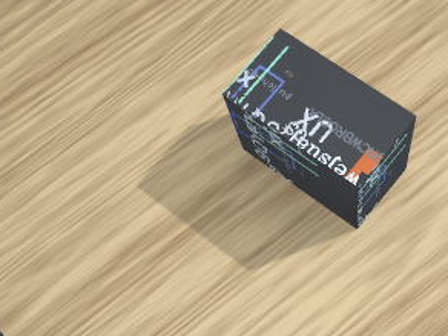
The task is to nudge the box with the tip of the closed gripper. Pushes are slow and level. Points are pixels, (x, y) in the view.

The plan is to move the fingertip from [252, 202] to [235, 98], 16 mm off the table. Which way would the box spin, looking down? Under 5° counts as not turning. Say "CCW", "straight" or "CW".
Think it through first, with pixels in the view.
In the view, it goes mostly up.
The center of mass is at [320, 134].
The push's line passes left of the center of mass.
Pushing up, left of the center of mass, turns it clockwise.
Answer: CW
